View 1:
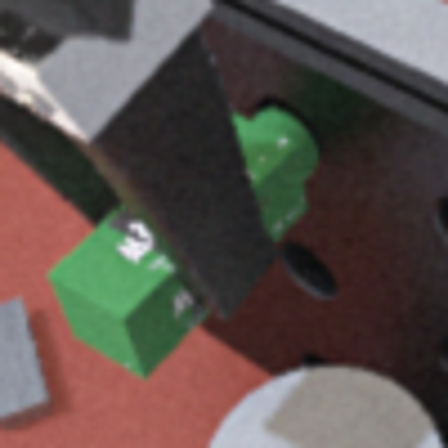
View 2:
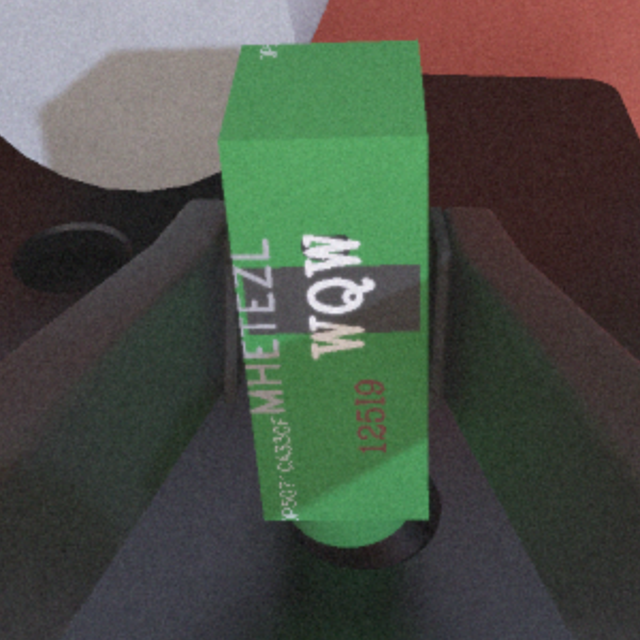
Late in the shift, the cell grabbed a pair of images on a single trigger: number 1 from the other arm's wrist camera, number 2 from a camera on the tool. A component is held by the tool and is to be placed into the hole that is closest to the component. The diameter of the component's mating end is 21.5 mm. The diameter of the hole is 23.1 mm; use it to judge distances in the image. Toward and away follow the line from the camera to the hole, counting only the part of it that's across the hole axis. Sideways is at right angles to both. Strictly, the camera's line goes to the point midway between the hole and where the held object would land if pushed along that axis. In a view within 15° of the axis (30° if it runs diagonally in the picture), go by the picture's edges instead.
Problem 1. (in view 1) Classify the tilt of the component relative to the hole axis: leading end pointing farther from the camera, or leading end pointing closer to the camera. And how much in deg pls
farther, 2°
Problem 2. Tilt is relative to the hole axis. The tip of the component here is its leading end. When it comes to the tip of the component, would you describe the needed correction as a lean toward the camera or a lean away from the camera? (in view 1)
Toward
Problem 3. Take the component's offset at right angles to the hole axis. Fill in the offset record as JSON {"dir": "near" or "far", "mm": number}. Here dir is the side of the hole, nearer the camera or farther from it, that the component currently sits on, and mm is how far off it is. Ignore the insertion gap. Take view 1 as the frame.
{"dir": "near", "mm": 1.2}
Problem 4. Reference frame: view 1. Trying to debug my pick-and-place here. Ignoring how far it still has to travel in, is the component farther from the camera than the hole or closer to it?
Closer
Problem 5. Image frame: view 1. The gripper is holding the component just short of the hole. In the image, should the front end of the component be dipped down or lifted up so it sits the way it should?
down
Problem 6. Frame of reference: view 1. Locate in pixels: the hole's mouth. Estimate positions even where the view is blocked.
[287, 132]
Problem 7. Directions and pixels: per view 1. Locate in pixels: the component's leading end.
[288, 140]
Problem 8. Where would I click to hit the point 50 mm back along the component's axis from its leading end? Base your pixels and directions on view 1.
[163, 263]
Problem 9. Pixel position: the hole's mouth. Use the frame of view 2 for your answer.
[362, 502]
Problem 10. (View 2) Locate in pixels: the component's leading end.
[350, 493]
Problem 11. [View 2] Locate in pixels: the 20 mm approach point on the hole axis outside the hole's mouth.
[366, 411]
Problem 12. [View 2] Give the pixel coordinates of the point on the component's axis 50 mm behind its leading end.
[334, 236]
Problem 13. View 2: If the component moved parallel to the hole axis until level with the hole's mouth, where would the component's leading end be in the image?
[349, 501]
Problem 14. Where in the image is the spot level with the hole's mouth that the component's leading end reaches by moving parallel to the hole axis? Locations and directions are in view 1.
[293, 135]
